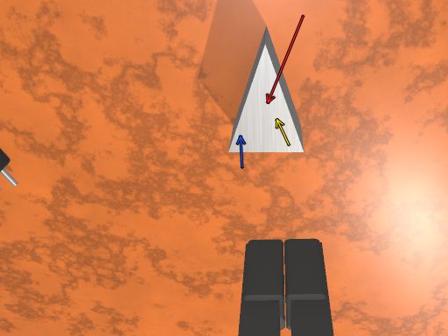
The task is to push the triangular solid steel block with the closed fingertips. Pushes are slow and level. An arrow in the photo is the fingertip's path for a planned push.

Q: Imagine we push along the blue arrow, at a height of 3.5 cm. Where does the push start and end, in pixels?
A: From (242, 167) to (240, 136)

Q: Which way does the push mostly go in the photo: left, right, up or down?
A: up

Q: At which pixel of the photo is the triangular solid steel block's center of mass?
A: (266, 107)

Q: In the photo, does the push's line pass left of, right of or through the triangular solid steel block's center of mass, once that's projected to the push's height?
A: Left of it

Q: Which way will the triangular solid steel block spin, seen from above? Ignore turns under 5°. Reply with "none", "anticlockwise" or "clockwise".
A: clockwise
